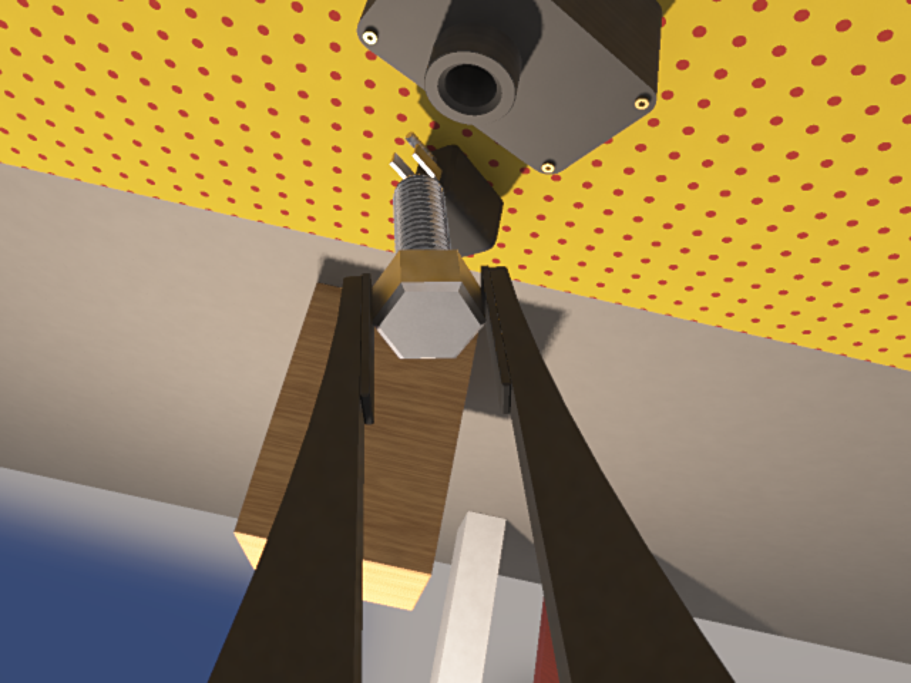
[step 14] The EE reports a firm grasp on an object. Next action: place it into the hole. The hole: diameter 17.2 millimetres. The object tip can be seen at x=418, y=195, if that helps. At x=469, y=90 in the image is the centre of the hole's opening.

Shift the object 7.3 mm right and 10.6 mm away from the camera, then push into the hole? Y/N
No. That move goes the wrong way. Tilt the object's tail end 11° left and 21° away from the camera, pivoting on its tip. Move the object 7.3 mm right and 10.6 mm towards the camera. Then guide it straight in.
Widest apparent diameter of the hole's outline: 53 px
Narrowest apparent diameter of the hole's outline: 41 px
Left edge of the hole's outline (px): x=443, y=82
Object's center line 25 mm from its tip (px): x=422, y=241
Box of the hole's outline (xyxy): [443, 68, 495, 110]
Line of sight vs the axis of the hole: 42°
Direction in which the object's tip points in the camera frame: [-0.08, -0.67, 0.74]
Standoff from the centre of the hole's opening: 38.4 mm
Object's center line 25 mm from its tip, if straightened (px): x=401, y=260
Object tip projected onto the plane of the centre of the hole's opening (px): x=442, y=108
